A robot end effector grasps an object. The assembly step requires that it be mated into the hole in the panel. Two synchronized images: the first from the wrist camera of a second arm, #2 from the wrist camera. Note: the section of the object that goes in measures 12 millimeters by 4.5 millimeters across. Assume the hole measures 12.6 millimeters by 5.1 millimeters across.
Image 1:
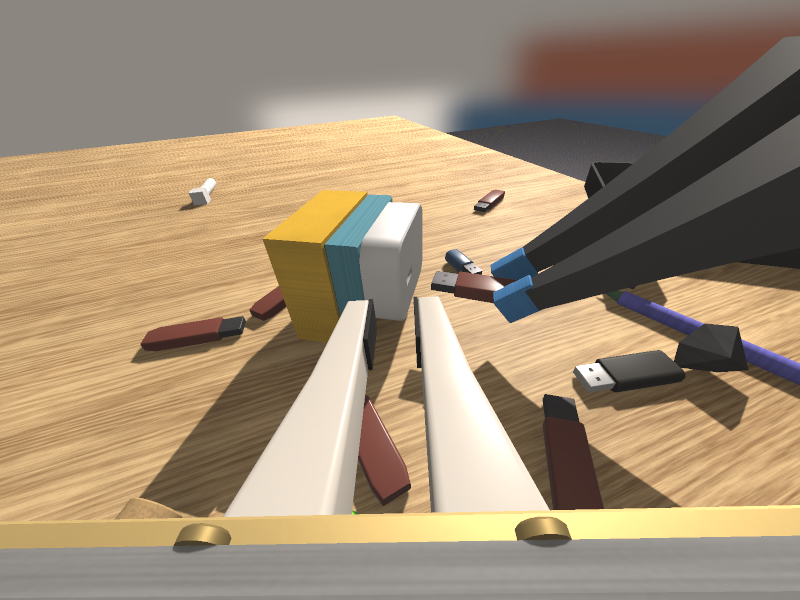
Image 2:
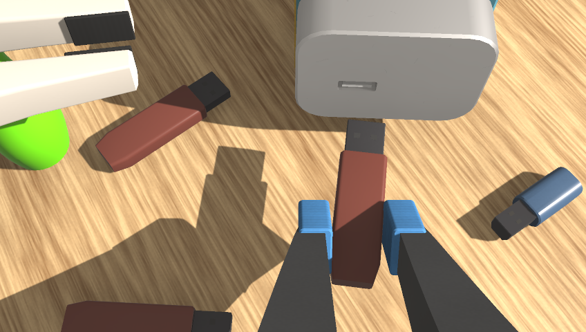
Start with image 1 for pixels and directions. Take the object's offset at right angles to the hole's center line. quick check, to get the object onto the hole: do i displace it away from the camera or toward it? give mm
toward the camera, 4.6 mm
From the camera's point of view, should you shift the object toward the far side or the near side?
The near side
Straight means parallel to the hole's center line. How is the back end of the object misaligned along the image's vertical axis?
Tilted down
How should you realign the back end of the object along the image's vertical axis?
Tilt it up
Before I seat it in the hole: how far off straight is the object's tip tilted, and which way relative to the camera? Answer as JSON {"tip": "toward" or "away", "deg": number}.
{"tip": "away", "deg": 3.4}
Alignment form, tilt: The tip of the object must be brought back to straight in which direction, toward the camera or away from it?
The tip must be brought back 3.4° toward the camera.
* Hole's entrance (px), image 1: (409, 275)
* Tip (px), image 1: (433, 280)
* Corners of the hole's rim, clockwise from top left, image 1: (411, 265), (411, 273), (406, 286), (406, 278)
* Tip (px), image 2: (366, 124)
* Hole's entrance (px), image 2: (357, 86)
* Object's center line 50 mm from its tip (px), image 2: (352, 275)
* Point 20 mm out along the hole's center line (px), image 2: (357, 139)
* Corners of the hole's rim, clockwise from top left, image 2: (338, 80), (377, 82), (375, 91), (337, 89)
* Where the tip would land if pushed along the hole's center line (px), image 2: (365, 92)
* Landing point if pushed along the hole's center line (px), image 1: (410, 277)
